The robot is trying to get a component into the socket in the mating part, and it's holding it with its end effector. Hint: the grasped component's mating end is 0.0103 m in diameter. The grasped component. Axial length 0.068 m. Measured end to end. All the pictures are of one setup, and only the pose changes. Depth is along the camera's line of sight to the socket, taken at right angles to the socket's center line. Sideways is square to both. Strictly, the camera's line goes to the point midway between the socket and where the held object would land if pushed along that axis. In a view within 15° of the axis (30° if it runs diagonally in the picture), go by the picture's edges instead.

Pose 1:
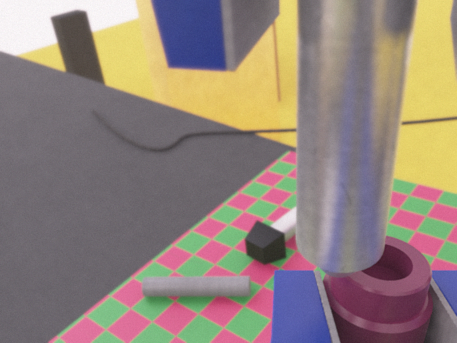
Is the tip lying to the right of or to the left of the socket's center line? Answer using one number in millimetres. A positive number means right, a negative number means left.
-7
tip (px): (337, 264)

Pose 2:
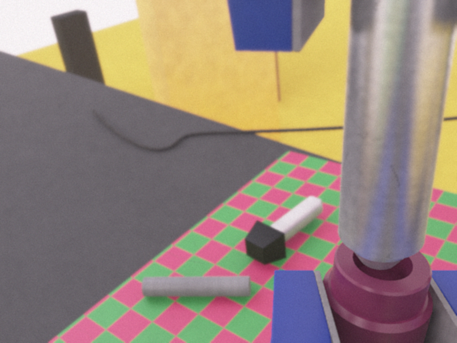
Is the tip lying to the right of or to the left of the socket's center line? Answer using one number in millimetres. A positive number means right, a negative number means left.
-1
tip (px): (377, 258)

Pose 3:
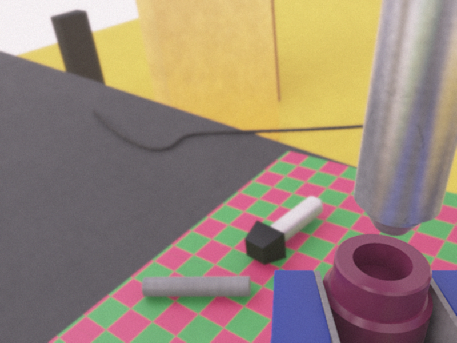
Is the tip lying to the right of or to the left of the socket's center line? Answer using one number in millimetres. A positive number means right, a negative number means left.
0
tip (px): (391, 225)

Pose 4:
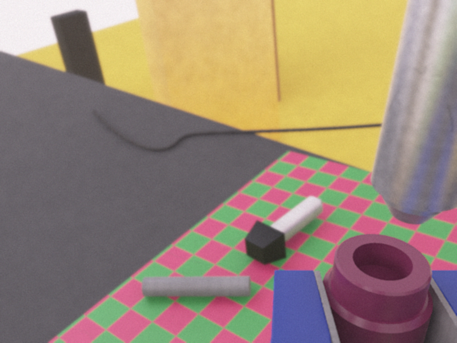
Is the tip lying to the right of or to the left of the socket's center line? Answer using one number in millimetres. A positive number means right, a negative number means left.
+3
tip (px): (408, 213)

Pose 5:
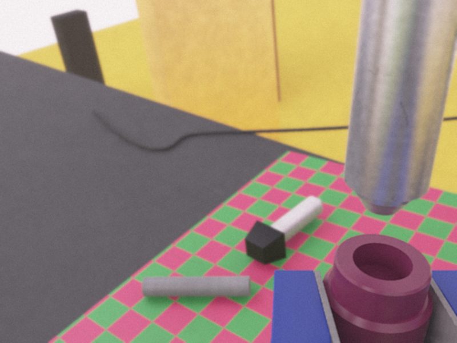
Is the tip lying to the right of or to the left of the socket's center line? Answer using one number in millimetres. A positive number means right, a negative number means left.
-2
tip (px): (381, 205)

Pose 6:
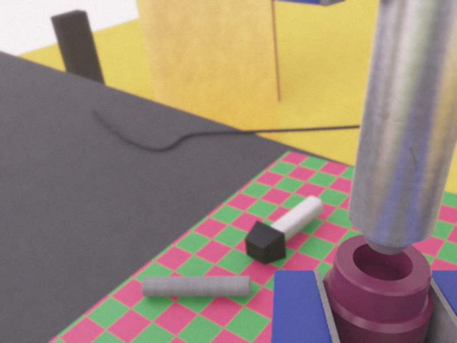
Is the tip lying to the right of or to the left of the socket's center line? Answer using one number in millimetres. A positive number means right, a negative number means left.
0
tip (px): (385, 243)

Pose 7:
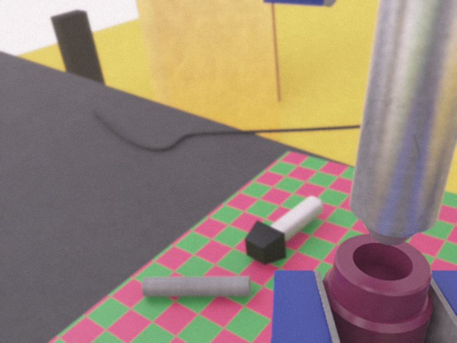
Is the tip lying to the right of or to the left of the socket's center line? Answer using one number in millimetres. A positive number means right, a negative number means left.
0
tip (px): (387, 234)

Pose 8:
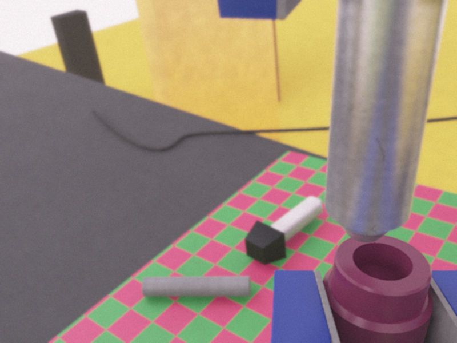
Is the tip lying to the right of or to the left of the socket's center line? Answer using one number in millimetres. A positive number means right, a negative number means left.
-4
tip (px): (363, 231)
